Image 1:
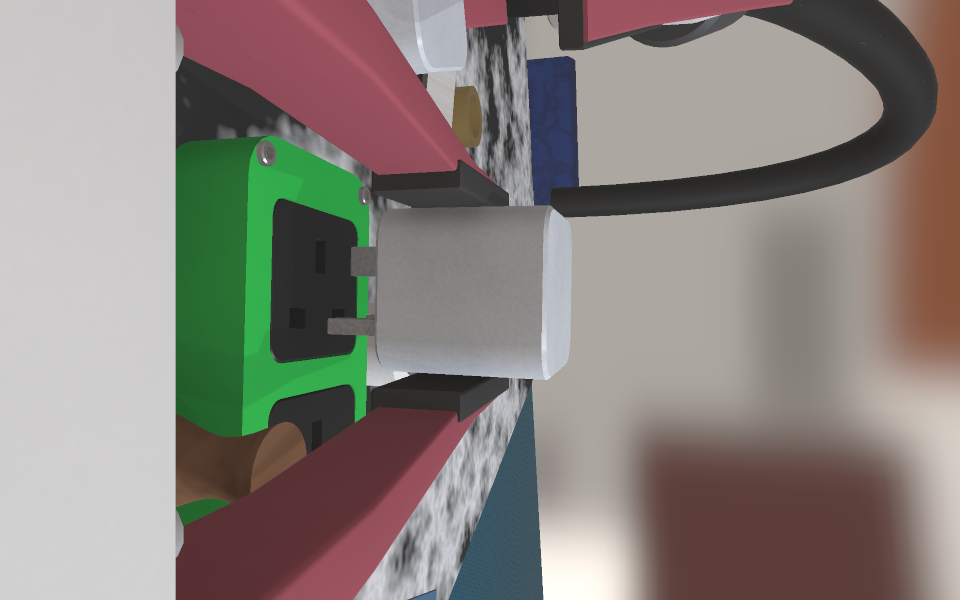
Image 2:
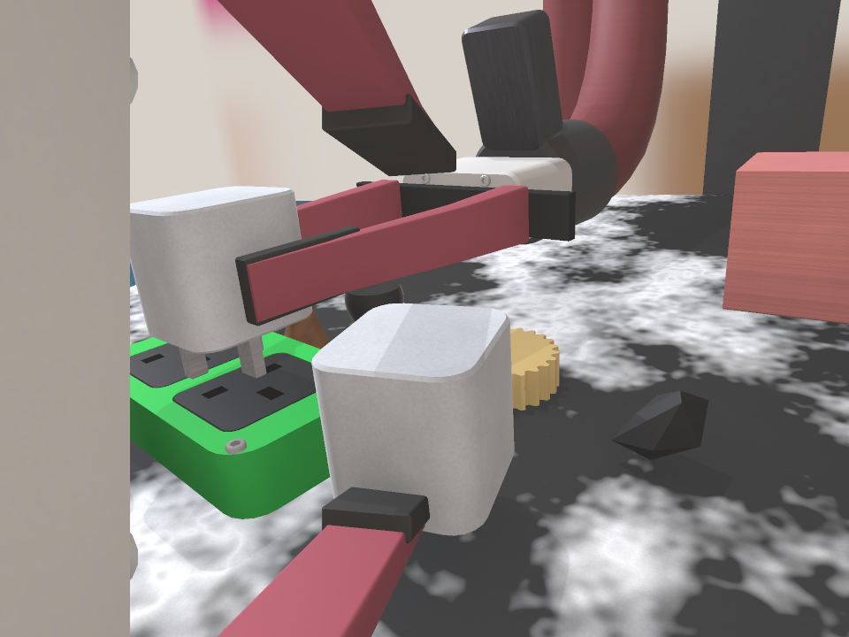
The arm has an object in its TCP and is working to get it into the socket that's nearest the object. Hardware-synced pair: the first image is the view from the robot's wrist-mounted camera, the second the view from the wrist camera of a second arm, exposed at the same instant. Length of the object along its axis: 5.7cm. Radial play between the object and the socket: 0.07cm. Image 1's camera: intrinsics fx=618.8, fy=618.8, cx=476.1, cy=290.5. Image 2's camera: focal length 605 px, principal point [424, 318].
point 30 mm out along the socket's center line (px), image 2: [241, 305]
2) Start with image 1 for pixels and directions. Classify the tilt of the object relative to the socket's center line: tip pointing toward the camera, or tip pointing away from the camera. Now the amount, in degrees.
away, 1°
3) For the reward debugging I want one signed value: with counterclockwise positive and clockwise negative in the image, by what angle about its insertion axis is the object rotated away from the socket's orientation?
2°
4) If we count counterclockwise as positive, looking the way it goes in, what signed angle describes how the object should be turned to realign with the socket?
-2°
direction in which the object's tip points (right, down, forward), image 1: [-0.96, -0.02, 0.27]
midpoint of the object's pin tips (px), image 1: [352, 288]
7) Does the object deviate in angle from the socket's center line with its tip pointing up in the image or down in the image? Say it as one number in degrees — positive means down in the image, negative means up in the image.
-1
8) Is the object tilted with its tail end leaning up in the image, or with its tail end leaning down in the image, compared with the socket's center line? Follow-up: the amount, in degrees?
down, 1°
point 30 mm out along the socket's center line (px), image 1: [423, 283]
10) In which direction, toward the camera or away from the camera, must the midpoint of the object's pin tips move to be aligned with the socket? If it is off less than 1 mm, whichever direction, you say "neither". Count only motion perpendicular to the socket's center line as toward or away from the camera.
toward
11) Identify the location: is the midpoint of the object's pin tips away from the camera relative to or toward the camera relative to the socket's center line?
away
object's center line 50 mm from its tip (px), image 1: [531, 292]
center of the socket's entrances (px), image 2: [258, 387]
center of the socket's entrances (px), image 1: [320, 283]
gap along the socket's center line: 8 mm
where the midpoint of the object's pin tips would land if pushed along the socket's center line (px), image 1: [326, 288]
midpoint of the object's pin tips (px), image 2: [241, 369]
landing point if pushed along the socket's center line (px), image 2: [246, 390]
